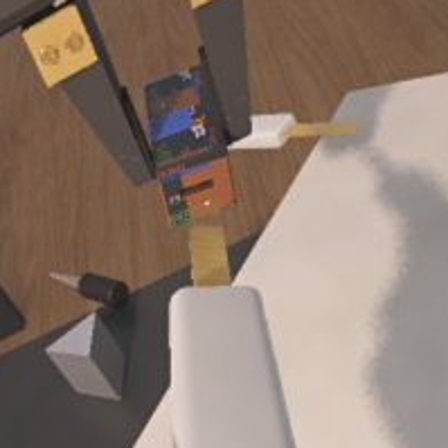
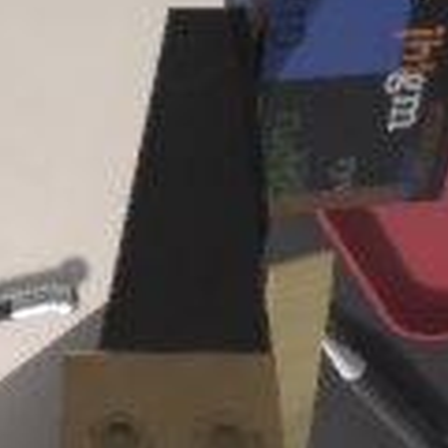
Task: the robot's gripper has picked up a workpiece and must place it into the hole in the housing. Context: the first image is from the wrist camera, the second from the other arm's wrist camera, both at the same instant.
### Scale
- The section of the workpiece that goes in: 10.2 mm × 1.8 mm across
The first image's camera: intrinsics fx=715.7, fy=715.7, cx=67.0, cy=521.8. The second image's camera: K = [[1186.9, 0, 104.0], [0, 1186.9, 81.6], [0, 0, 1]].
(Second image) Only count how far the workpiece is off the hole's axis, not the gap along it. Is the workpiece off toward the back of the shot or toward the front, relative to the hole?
Toward the back
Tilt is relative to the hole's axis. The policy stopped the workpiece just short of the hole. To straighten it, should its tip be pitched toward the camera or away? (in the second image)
Its tip should be pitched toward the camera.
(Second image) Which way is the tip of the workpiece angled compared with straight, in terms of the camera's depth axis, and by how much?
Away from the camera, 7.4°
